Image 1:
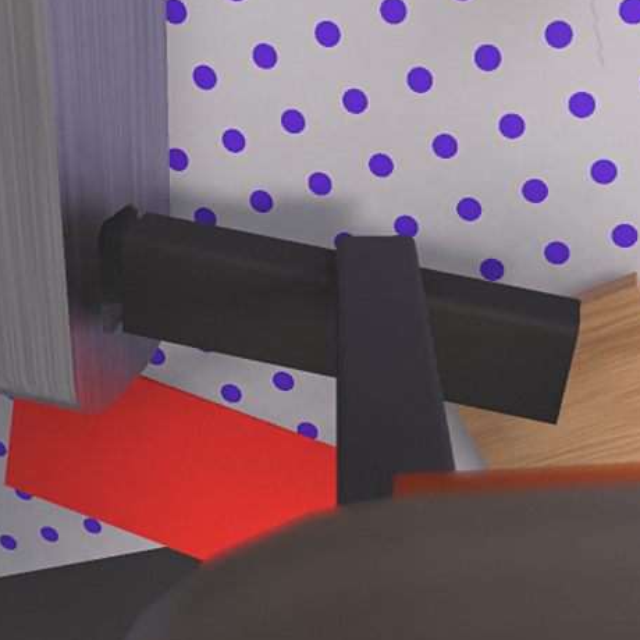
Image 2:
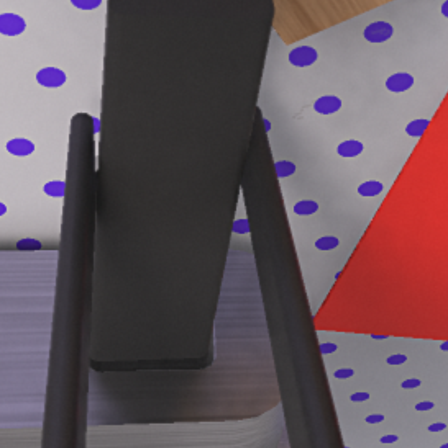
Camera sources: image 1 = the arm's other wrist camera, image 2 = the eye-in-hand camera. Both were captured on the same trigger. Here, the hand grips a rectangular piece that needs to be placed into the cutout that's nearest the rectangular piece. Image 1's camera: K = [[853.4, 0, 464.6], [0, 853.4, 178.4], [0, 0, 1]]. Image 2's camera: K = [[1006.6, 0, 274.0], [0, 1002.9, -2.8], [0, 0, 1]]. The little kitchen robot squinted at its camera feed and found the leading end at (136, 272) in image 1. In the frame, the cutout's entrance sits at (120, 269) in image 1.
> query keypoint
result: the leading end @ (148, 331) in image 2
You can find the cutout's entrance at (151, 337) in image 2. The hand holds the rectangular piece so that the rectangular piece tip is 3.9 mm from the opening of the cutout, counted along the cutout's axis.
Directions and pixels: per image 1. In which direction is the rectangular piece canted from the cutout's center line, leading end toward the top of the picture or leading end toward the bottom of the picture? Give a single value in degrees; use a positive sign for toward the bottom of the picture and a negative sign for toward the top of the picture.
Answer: -1
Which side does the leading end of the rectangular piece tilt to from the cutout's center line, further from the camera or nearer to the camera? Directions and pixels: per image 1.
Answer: nearer
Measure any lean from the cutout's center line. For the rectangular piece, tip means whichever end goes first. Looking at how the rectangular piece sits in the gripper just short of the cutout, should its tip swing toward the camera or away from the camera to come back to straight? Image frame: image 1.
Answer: Its tip should swing 3° away from the camera.
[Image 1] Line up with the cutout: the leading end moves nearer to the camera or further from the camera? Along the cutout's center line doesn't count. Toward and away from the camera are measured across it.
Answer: further
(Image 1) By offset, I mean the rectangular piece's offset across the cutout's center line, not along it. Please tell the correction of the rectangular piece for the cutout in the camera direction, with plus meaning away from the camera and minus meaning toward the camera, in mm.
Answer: +1.3 mm
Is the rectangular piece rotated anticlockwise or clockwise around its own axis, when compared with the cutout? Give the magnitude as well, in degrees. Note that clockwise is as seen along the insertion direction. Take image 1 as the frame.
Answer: 2° anticlockwise
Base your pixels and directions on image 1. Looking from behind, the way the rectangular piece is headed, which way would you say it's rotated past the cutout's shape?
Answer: Counterclockwise.
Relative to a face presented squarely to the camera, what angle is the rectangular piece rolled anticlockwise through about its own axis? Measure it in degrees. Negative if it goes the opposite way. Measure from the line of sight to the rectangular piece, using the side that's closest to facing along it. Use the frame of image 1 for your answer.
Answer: 35
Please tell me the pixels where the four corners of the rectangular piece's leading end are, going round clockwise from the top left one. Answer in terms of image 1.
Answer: (120, 235), (150, 208), (151, 305), (122, 337)
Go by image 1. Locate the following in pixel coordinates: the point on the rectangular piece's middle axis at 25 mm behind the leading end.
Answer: (264, 299)
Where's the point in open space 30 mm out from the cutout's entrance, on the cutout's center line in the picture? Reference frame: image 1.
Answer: (270, 297)
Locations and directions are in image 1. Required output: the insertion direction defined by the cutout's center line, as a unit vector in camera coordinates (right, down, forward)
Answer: [-0.98, -0.16, 0.12]
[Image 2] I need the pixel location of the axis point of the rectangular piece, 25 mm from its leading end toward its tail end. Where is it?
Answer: (158, 249)
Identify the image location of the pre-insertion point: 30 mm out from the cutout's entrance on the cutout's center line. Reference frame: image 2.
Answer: (156, 244)
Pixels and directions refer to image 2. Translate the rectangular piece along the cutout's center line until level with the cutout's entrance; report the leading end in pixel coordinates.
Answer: (148, 342)
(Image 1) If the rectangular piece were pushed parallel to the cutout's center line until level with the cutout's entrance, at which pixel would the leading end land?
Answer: (117, 268)
